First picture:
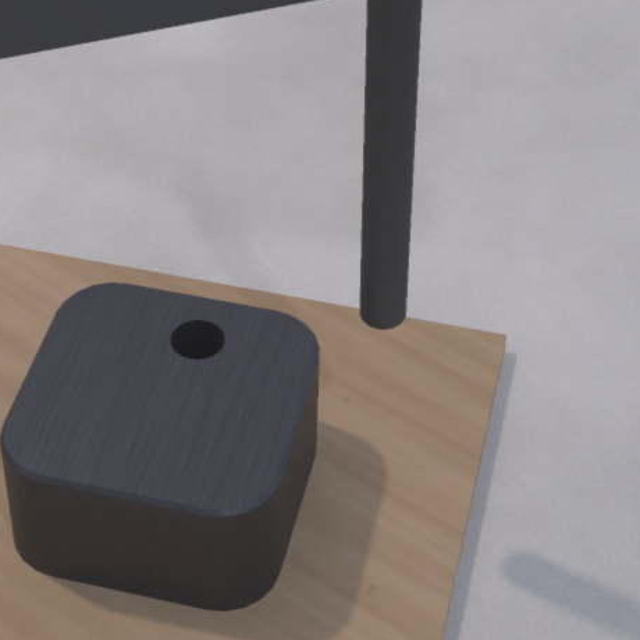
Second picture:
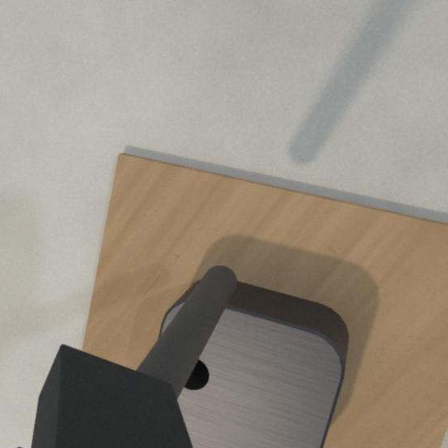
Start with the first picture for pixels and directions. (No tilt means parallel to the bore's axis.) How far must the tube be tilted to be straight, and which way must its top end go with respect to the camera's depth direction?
2.3 degrees, top end away from the camera

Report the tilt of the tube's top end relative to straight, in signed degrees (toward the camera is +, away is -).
+2.3°

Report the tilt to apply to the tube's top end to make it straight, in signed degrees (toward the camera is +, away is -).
-2.3°

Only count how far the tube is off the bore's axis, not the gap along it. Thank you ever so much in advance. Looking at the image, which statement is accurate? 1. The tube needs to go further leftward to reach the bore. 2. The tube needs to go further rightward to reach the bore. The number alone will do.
1

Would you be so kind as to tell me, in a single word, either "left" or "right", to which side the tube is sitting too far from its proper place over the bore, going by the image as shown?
right

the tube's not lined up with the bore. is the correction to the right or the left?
to the left

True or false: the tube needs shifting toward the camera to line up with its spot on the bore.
False
